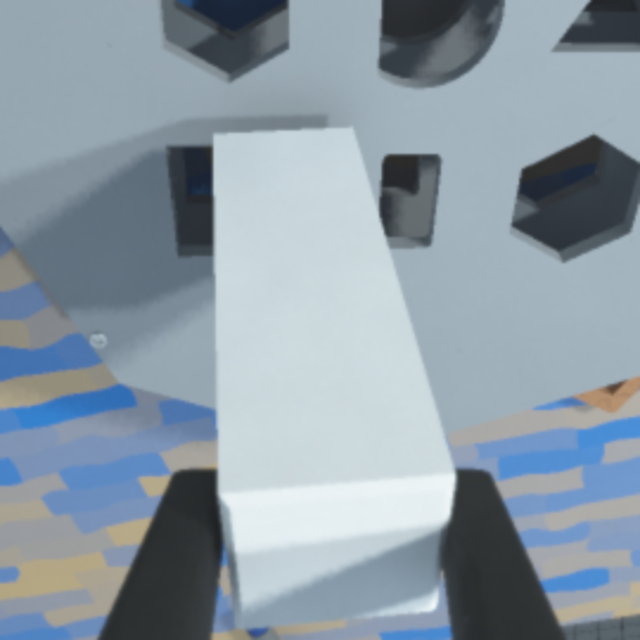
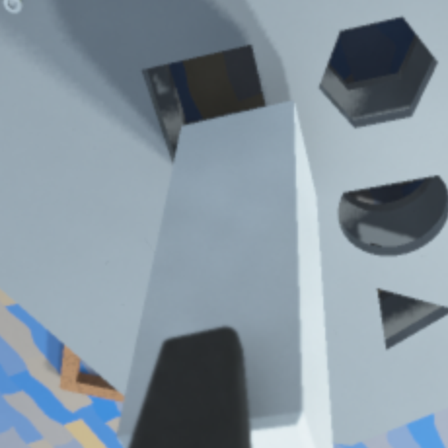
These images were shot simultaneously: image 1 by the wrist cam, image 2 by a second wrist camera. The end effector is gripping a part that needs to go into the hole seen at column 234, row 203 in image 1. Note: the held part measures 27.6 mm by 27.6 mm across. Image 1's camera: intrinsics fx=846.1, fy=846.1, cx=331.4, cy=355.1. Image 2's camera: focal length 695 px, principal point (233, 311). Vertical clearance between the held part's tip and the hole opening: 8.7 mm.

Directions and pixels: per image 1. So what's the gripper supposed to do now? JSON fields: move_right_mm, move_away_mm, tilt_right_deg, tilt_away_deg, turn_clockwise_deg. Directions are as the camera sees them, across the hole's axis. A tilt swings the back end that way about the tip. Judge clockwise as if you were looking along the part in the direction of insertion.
{"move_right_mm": -10.7, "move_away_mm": 9.0, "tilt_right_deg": -4, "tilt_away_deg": 0, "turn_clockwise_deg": 1}
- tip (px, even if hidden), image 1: (285, 189)
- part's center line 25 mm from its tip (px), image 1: (294, 256)
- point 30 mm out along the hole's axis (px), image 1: (229, 282)
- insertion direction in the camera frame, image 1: [-0.05, -0.65, 0.76]
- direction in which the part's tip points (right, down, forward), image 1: [-0.11, -0.65, 0.75]
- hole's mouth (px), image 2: (210, 111)
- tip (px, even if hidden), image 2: (251, 160)
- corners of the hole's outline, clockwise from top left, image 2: (141, 69), (251, 44), (275, 149), (174, 169)
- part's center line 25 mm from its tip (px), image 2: (247, 219)
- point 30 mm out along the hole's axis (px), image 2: (198, 168)
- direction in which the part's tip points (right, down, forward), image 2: [0.05, -0.69, 0.73]
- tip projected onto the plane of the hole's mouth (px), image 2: (252, 144)
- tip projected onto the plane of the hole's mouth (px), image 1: (284, 169)
